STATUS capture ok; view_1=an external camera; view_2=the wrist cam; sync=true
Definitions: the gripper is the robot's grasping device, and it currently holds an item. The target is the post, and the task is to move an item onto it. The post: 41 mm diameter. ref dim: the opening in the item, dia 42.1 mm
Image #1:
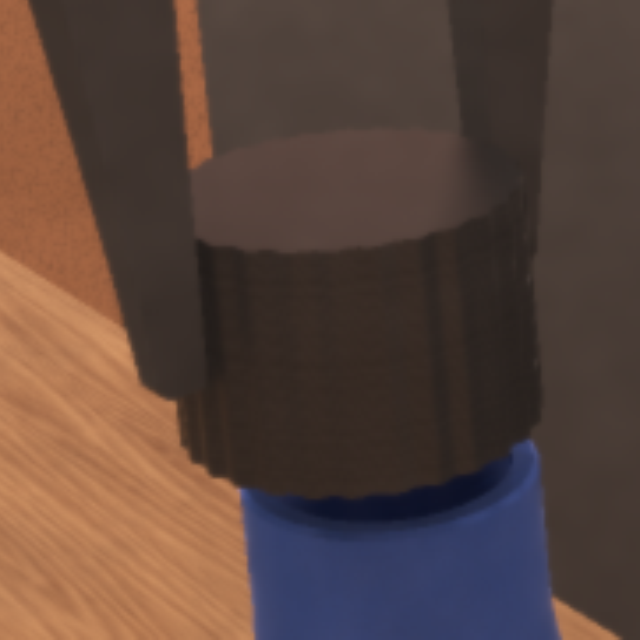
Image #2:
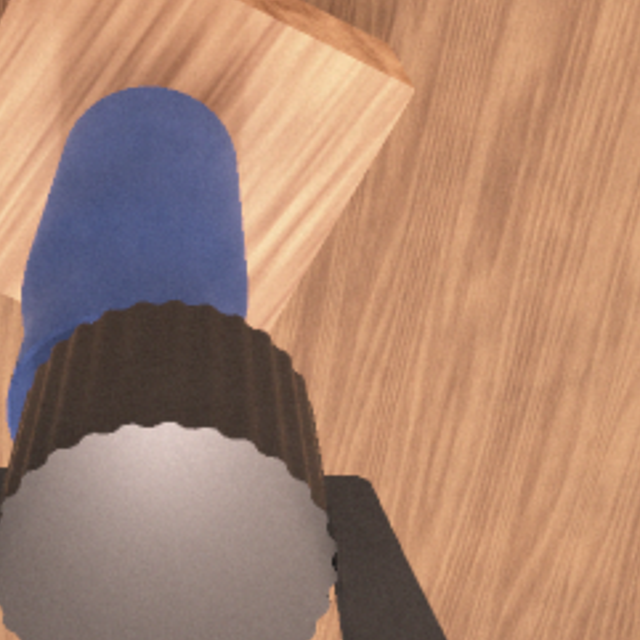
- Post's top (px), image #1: (388, 464)
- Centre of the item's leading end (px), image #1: (360, 416)
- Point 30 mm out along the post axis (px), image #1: (368, 256)
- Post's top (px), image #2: (121, 416)
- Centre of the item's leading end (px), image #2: (168, 428)
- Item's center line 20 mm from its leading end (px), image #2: (165, 511)
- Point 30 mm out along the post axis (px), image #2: (108, 536)
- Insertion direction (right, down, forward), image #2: [-0.01, -0.32, 0.95]
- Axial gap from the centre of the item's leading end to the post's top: 12 mm
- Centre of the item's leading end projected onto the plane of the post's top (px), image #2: (170, 387)
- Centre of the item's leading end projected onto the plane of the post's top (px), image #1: (369, 500)

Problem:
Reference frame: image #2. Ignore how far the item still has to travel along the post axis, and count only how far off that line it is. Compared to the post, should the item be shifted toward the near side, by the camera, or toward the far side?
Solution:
Toward the far side, 7 mm.

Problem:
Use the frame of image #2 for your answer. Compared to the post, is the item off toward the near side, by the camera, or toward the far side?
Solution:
Toward the near side, 7 mm.
